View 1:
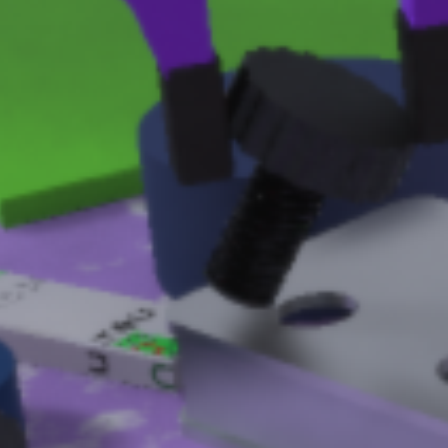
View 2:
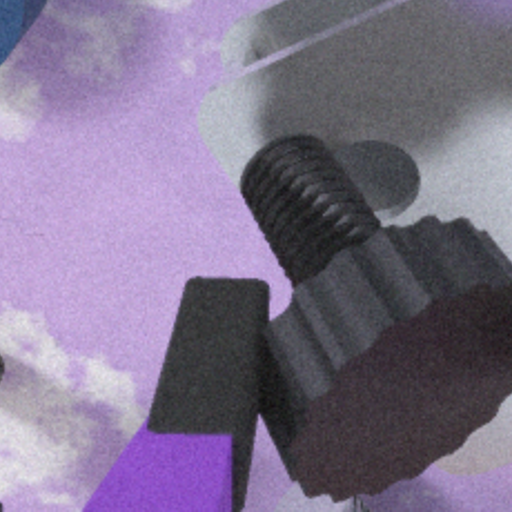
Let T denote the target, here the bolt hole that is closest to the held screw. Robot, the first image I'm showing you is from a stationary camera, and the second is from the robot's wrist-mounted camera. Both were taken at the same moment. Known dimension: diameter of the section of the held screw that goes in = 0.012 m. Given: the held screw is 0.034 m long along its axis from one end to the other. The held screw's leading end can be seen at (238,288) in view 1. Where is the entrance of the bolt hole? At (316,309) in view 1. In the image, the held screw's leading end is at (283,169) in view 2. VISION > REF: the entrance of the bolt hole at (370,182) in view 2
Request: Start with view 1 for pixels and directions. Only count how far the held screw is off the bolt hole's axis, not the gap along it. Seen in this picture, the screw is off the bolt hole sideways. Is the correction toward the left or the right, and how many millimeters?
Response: Toward the right, 11 mm

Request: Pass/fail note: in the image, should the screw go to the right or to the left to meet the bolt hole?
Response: To the right

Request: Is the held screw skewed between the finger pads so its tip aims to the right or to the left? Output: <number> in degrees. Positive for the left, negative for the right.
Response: 29

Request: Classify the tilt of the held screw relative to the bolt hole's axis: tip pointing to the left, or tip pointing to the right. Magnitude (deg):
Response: 30° left

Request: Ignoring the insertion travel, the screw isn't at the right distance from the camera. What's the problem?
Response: It's too far from the camera.

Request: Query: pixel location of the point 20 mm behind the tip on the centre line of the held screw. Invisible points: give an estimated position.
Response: (292,177)

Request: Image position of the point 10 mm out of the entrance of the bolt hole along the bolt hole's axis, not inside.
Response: (309,249)

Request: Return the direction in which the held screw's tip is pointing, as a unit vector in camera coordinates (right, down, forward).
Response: [-0.45, 0.83, 0.33]

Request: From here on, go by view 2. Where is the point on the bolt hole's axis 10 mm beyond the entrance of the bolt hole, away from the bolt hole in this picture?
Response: (369,233)

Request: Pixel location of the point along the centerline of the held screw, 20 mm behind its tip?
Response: (358,288)

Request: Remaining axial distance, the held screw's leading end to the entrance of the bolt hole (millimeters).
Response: 4 mm

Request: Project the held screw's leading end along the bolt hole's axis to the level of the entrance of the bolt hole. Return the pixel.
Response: (286,150)

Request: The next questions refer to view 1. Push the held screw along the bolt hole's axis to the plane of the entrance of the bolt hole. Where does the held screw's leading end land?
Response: (241,311)

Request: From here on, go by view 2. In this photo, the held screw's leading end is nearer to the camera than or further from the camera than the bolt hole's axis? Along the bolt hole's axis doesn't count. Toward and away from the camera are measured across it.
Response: nearer
